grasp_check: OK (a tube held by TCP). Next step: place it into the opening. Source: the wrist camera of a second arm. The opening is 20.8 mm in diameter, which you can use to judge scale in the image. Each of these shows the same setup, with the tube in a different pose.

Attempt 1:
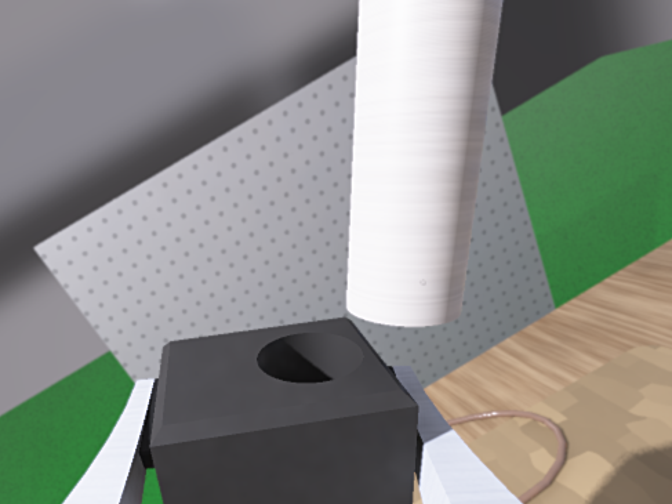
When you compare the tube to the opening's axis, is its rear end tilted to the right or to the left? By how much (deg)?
3° right
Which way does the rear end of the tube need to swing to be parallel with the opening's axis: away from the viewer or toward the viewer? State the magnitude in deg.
5° toward
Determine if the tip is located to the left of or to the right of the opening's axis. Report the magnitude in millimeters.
17 mm right
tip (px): x=401, y=307
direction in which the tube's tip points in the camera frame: [0.03, 0.93, 0.35]

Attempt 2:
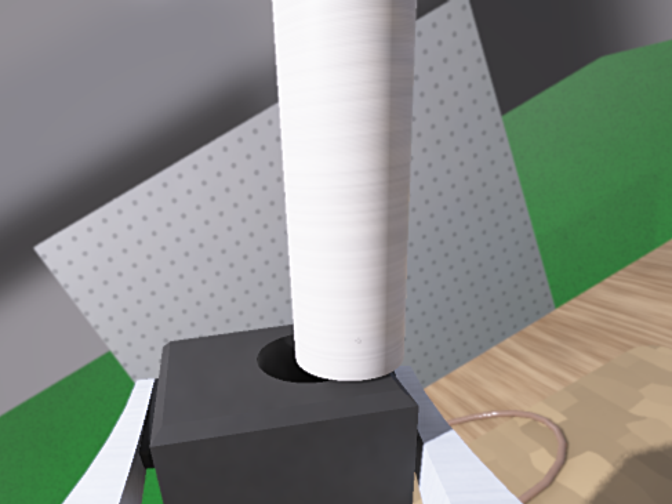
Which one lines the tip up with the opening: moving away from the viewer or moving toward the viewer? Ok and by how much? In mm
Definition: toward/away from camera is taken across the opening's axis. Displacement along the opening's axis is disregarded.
1 mm away
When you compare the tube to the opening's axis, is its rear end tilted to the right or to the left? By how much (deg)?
0°
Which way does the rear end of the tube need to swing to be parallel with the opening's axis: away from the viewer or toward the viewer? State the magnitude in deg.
2° toward
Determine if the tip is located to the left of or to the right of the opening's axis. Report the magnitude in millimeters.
8 mm right
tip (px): x=348, y=354
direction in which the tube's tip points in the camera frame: [0.09, 0.92, 0.39]

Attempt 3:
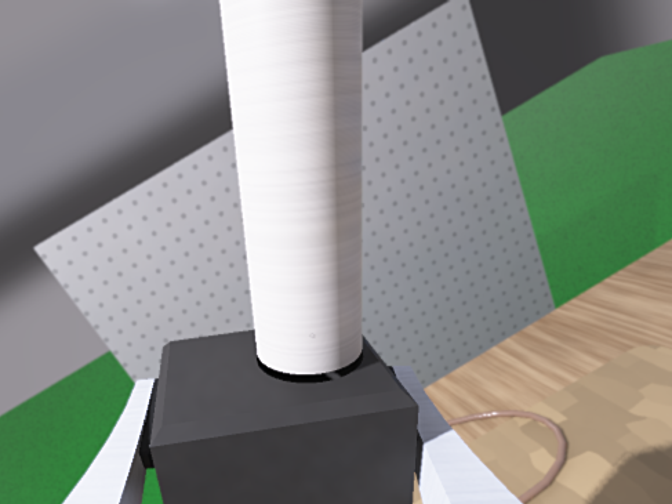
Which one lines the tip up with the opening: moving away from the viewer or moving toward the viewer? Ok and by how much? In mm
0 mm
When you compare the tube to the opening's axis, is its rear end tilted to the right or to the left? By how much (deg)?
0°
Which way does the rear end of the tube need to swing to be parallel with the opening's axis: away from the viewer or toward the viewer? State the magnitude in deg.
0°
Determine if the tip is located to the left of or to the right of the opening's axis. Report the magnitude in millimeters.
0 mm
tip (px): x=308, y=347
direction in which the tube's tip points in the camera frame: [0.10, 0.90, 0.42]

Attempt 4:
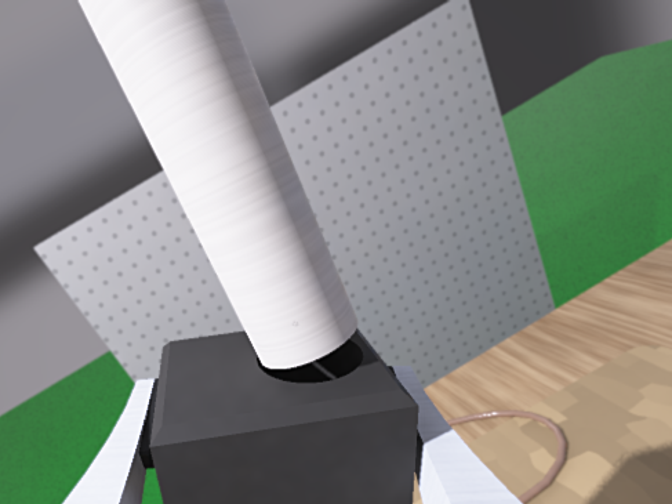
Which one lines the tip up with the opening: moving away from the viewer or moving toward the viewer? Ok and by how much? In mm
0 mm
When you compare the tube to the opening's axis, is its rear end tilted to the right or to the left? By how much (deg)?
20° left
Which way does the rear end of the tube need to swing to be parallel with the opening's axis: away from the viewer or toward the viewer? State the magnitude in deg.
3° toward
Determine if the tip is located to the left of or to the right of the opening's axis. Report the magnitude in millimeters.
0 mm
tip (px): x=308, y=339
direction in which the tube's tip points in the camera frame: [0.42, 0.85, 0.31]

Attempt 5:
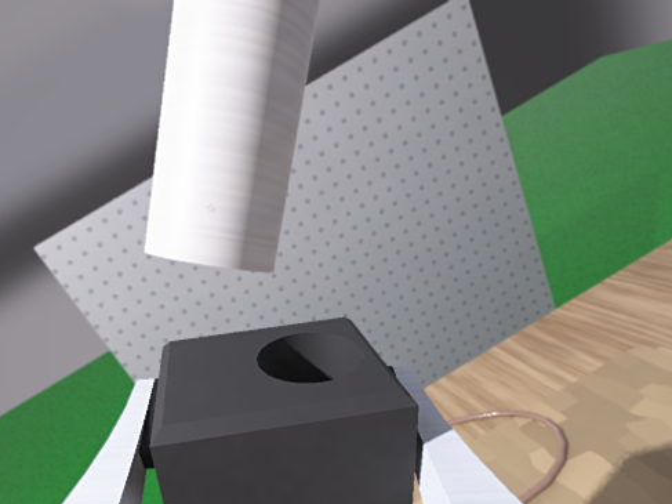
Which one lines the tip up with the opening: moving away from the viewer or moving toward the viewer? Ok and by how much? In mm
10 mm away
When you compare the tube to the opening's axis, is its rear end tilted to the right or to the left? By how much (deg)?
15° right
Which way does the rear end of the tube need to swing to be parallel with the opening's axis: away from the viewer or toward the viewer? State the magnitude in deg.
14° toward
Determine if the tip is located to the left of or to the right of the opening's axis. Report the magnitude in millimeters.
16 mm left
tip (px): x=210, y=261
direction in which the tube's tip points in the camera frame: [-0.16, 0.97, 0.18]

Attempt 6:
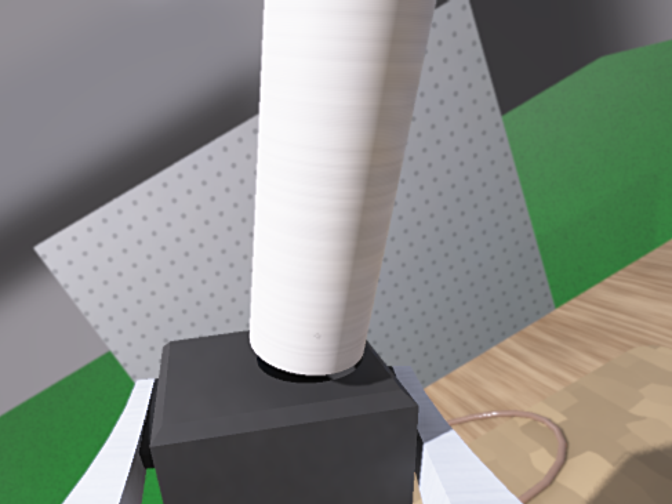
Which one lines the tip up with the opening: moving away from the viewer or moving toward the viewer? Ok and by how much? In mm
7 mm away
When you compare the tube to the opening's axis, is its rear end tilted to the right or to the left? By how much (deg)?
9° right
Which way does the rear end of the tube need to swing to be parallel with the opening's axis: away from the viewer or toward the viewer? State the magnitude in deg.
7° away
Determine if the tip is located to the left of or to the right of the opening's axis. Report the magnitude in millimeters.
0 mm
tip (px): x=306, y=339
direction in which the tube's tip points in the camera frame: [-0.04, 0.84, 0.54]

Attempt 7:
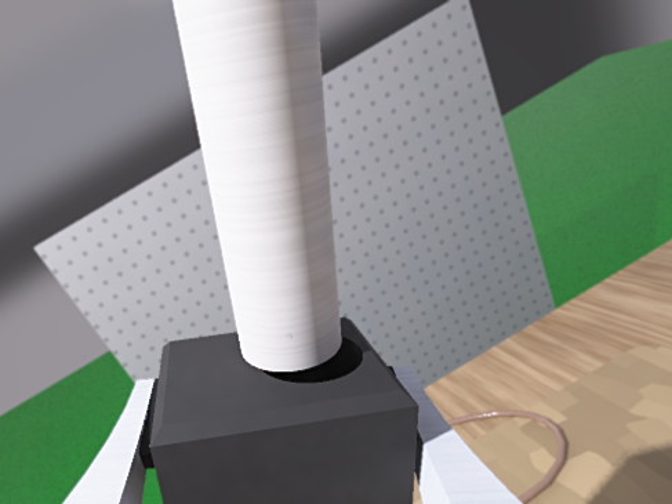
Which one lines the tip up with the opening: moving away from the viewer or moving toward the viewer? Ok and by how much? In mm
3 mm toward
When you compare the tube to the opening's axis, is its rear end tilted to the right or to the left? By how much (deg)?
3° left
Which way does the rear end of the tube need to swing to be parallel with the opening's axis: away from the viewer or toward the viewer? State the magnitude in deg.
4° away
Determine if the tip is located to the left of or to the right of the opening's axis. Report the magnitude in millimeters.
3 mm left
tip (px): x=290, y=342
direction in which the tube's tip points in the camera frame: [0.15, 0.86, 0.48]

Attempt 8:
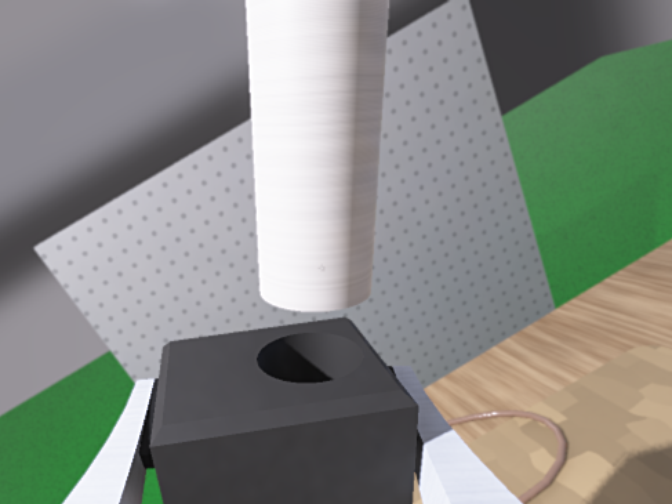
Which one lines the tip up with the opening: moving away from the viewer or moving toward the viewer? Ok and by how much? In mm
0 mm
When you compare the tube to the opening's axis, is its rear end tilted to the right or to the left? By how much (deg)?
3° right
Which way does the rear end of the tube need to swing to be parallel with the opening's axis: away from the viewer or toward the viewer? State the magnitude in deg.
1° away
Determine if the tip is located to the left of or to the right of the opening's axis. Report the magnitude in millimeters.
2 mm right
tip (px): x=315, y=289
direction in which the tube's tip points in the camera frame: [0.05, 0.90, 0.44]
